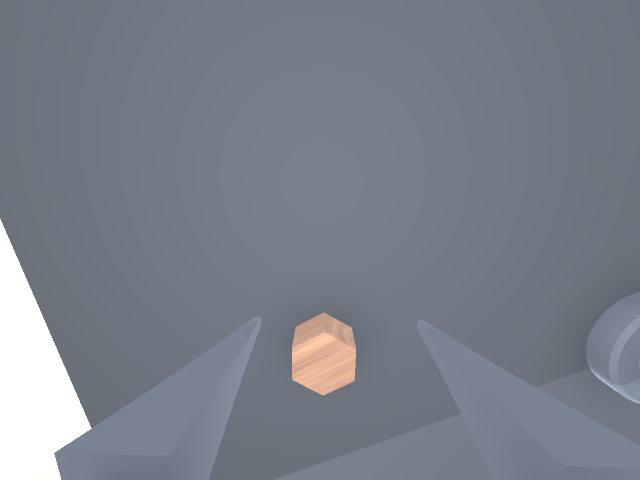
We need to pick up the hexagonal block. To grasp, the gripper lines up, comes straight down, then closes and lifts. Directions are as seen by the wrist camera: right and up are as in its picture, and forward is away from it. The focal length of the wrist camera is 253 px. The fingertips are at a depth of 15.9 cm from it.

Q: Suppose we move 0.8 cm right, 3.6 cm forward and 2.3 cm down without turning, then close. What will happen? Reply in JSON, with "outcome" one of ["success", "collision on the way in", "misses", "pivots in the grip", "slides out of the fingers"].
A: {"outcome": "success"}

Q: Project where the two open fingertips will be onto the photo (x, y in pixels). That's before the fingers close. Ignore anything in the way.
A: [281, 336] and [409, 339]
